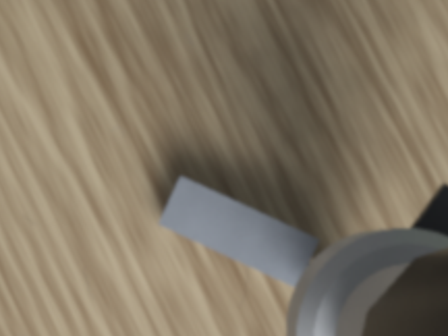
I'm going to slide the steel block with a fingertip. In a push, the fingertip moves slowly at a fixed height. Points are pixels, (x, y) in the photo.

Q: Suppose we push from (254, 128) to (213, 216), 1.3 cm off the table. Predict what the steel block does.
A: It slides, and turns counterclockwise by about 20° (seen from above).

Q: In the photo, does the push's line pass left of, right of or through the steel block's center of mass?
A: Left of it

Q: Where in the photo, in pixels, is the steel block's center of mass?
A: (237, 232)

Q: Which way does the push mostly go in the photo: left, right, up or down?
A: down
